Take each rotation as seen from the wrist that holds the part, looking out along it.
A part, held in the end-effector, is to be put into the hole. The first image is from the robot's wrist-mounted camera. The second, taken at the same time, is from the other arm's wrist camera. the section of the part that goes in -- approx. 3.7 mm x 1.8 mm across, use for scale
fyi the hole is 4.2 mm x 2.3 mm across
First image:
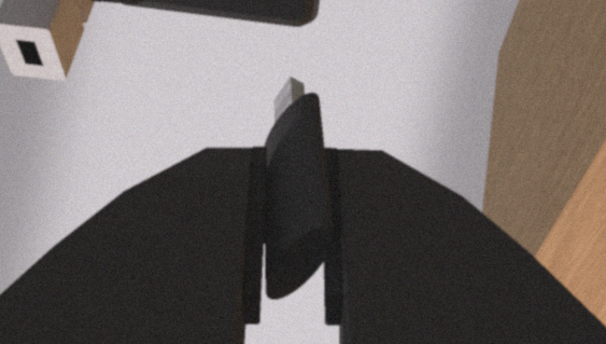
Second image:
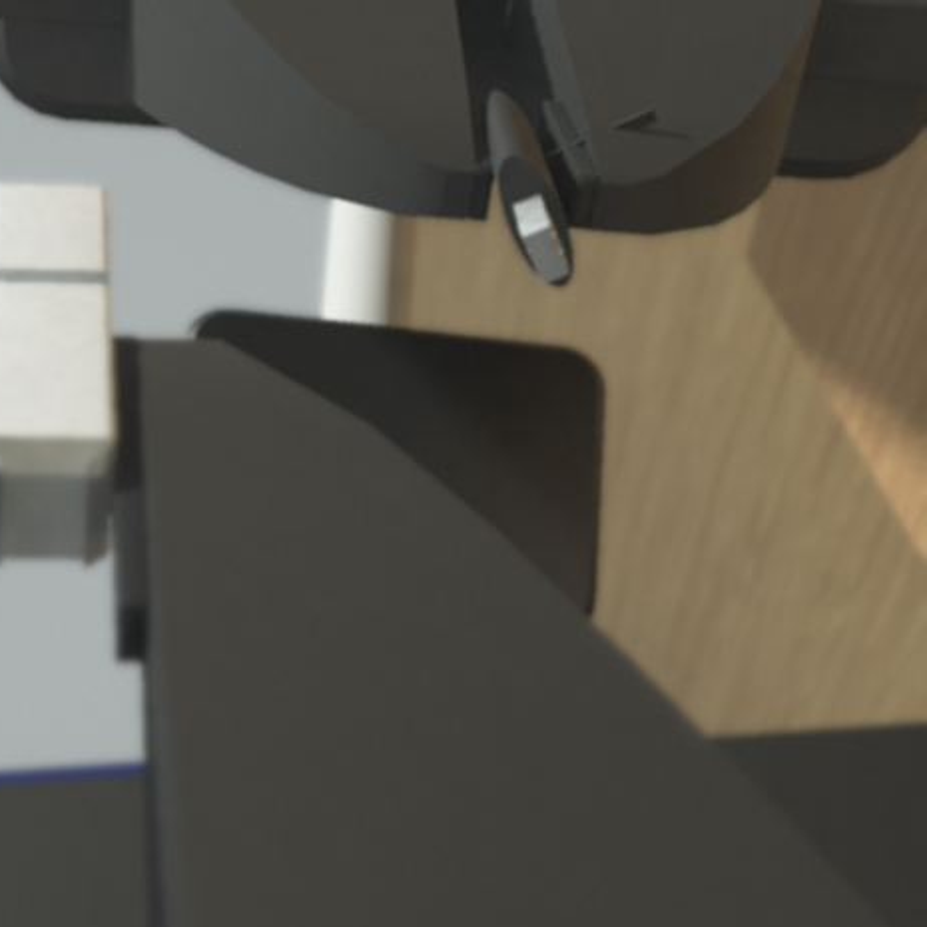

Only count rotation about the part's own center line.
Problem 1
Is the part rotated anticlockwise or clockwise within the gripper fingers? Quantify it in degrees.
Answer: Clockwise, 31 degrees
